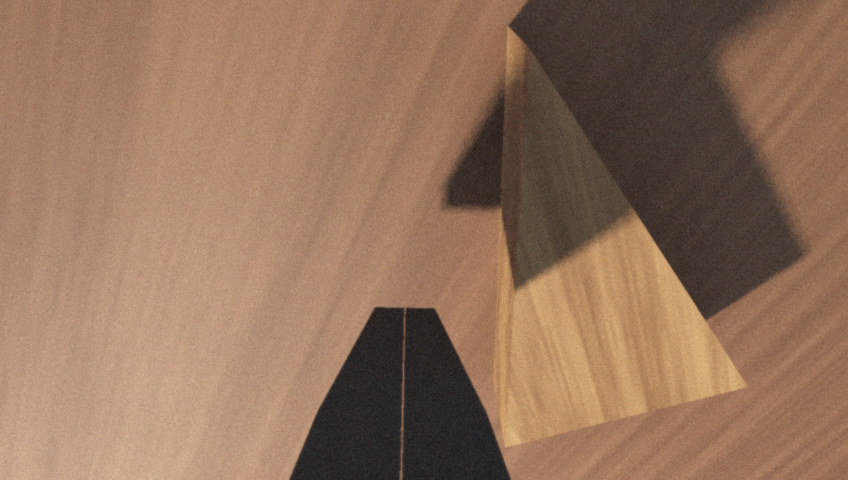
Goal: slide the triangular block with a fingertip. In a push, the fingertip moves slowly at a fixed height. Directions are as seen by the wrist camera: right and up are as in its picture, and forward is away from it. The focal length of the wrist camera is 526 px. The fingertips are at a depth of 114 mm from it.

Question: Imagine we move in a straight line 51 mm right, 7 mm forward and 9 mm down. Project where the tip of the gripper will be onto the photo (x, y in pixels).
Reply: (628, 352)

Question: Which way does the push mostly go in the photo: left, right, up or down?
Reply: right

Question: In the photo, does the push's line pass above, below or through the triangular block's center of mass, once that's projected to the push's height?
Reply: Below it

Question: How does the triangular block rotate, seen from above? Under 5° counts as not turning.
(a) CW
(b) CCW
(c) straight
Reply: b
